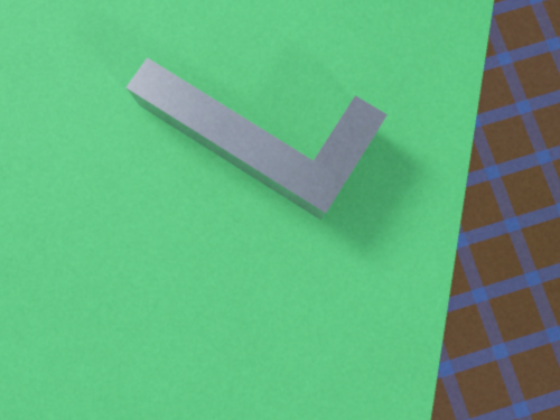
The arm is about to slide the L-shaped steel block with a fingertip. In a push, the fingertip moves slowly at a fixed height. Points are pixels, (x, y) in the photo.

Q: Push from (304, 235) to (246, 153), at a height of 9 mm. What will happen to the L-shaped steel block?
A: It slides along with almost no turn.
